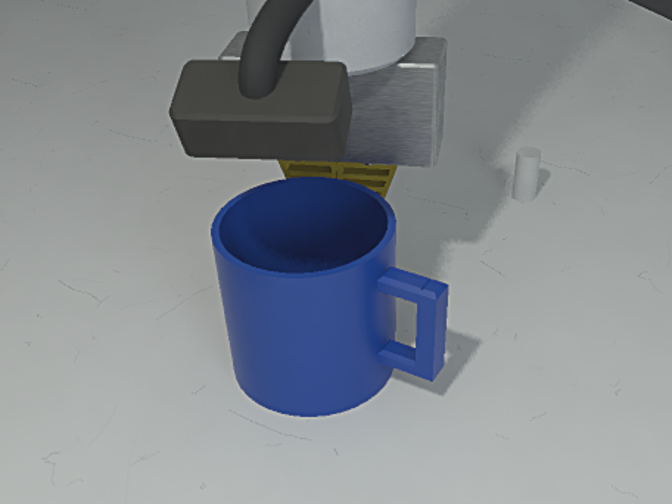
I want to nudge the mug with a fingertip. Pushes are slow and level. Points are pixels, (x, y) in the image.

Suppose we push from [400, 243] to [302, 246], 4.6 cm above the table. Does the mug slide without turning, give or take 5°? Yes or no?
No
